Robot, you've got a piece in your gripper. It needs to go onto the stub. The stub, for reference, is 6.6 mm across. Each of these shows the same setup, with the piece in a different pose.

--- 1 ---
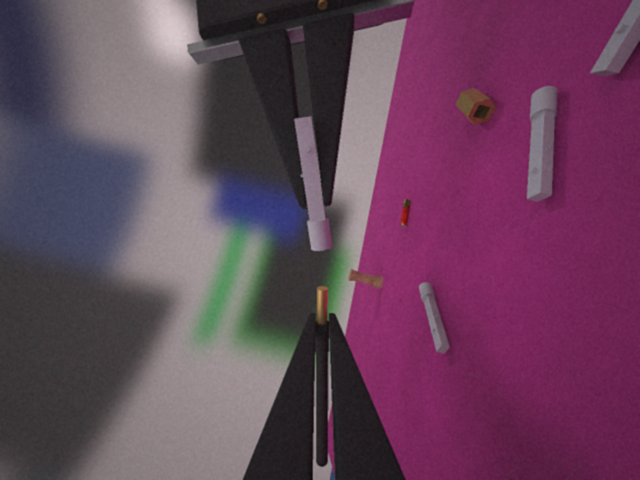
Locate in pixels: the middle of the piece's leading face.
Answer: (321, 248)
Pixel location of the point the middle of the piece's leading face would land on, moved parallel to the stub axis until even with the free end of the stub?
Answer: (321, 289)

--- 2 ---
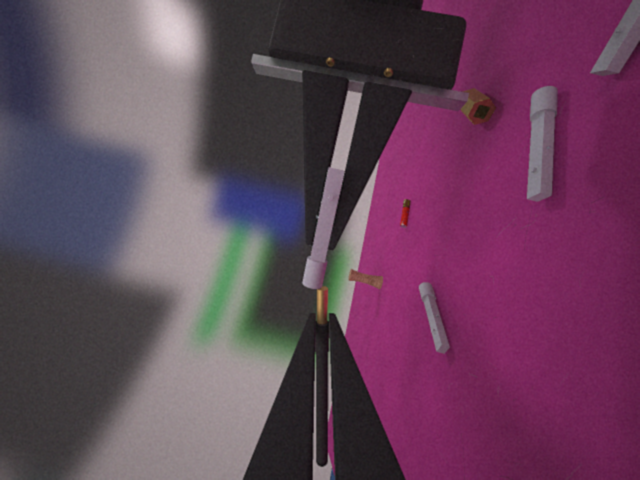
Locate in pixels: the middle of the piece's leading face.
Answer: (312, 284)
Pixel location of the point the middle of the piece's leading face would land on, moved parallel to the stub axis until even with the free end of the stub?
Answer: (312, 286)

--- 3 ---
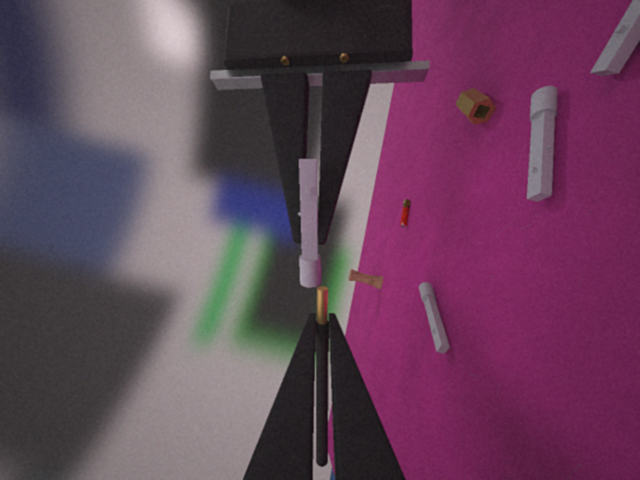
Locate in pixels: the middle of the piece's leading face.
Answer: (310, 282)
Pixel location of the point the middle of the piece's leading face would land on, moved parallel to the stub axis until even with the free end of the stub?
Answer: (310, 290)

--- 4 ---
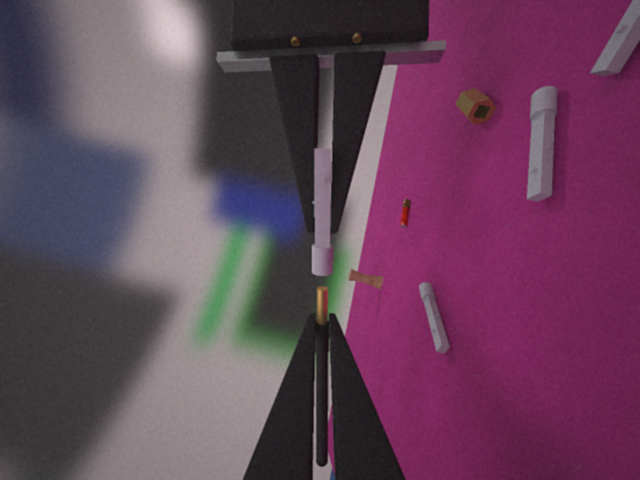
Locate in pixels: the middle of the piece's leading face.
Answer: (322, 272)
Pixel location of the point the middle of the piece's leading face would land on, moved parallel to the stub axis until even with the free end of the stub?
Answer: (322, 288)

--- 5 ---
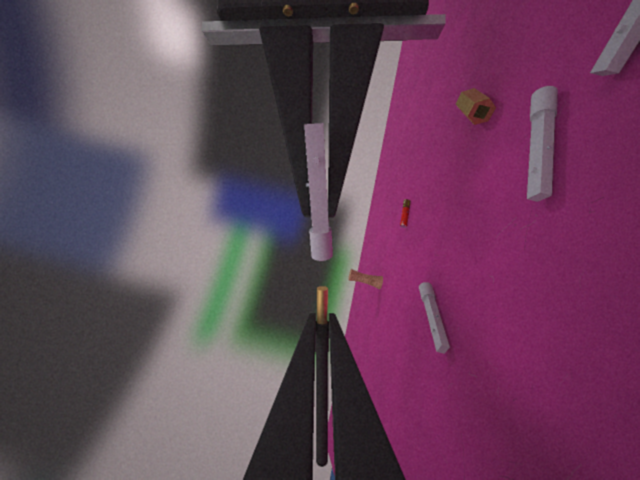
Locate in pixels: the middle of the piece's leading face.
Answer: (322, 256)
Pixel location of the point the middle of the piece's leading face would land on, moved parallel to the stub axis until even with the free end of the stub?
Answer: (322, 289)
